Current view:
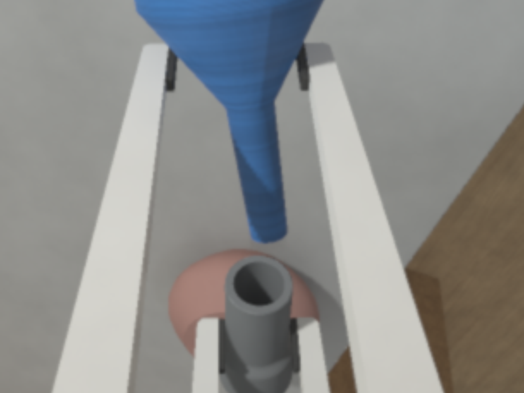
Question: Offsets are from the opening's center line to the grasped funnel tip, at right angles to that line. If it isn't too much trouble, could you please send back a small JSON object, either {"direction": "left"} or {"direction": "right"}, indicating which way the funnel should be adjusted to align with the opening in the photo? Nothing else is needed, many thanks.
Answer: {"direction": "left"}
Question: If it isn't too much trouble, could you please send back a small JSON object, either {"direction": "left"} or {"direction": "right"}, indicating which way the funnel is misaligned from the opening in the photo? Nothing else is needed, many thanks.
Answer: {"direction": "right"}
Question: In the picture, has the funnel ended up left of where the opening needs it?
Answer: No
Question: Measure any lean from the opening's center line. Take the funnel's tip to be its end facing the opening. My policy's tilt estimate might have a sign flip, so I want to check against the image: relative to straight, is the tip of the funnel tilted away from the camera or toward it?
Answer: The tip is tilted toward the camera.
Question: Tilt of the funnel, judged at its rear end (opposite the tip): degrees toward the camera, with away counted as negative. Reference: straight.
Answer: -20°
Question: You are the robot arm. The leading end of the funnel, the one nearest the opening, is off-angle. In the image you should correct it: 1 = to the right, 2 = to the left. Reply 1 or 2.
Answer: 2
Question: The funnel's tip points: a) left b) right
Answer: b
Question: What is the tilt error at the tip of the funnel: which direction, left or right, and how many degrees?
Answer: Right, 10°
